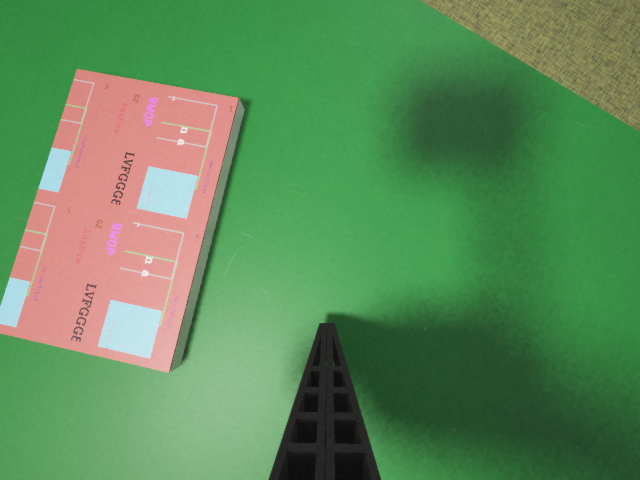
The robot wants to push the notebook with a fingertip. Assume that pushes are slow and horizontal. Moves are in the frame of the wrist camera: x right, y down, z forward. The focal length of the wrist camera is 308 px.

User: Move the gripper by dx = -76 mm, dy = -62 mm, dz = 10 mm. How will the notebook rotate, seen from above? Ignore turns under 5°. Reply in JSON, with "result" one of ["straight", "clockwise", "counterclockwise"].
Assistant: {"result": "counterclockwise"}
